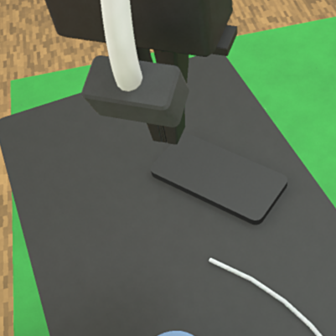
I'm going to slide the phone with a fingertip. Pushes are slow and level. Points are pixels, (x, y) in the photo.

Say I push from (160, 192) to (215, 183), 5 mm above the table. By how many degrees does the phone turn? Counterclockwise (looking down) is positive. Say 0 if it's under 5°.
0
